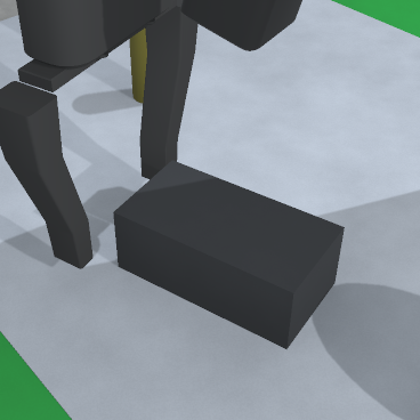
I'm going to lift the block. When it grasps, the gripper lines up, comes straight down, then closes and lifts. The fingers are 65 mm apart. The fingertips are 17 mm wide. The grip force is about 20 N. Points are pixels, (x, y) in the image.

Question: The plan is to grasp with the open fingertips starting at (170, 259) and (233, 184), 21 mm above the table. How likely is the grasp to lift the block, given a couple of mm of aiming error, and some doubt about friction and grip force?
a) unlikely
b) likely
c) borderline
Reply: c
